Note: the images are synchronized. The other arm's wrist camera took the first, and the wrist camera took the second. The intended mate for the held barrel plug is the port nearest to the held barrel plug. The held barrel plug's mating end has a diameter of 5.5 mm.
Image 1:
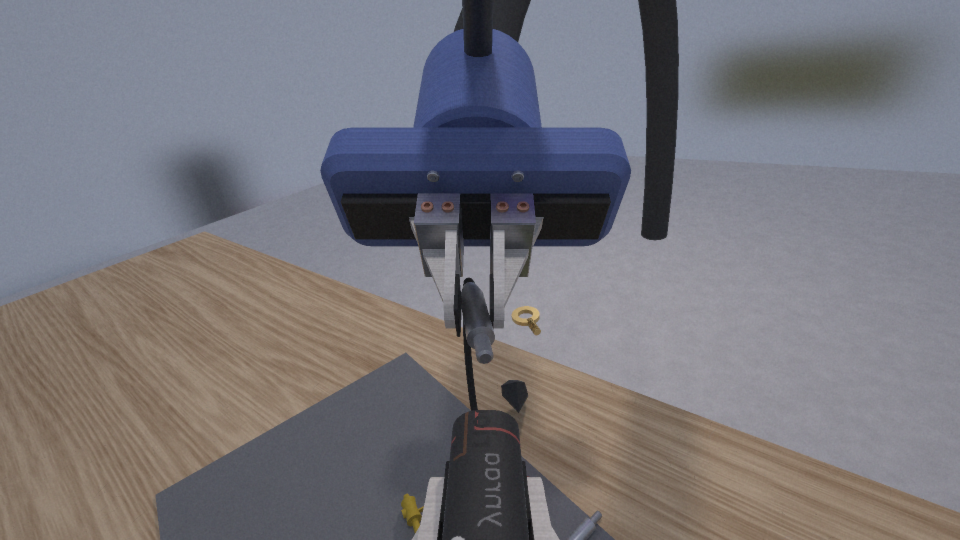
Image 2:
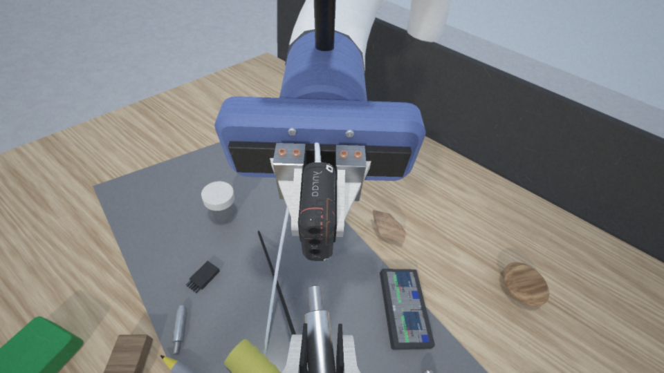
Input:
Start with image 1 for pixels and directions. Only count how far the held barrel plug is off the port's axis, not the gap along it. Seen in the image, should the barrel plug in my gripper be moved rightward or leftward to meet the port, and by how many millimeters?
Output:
Rightward, 1 mm

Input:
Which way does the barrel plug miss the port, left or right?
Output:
left

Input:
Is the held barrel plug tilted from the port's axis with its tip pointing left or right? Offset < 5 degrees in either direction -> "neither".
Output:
right

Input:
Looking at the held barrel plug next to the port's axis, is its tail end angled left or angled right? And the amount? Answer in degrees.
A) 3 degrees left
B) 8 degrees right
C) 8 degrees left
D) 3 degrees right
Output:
C

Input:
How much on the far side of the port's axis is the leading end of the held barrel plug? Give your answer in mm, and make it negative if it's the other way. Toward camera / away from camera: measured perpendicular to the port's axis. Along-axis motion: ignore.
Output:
-1

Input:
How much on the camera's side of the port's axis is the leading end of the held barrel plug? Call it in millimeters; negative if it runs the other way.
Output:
1
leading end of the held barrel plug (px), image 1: (485, 358)
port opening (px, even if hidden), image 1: (490, 423)
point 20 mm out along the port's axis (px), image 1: (489, 373)
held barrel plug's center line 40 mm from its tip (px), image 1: (471, 296)
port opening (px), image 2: (314, 230)
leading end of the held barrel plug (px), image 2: (314, 286)
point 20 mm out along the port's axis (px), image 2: (312, 271)
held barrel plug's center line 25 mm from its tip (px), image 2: (320, 354)
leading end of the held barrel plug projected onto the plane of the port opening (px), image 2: (316, 230)
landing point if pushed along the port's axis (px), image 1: (485, 422)
